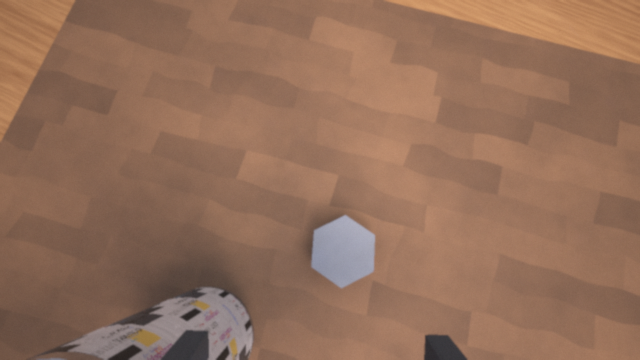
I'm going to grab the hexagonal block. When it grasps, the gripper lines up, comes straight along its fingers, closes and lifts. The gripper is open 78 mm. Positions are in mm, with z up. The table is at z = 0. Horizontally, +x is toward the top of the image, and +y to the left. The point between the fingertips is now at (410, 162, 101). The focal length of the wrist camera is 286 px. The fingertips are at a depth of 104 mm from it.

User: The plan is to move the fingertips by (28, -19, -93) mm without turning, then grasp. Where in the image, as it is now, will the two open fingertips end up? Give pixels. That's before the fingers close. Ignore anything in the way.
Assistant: (289, 250) and (400, 252)

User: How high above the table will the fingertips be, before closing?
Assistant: 8 mm

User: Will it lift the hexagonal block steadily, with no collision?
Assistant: Yes

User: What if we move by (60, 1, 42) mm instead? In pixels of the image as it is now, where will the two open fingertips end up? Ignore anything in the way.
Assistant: (161, 149) and (465, 155)

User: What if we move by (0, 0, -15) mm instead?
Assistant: (222, 330) and (411, 334)
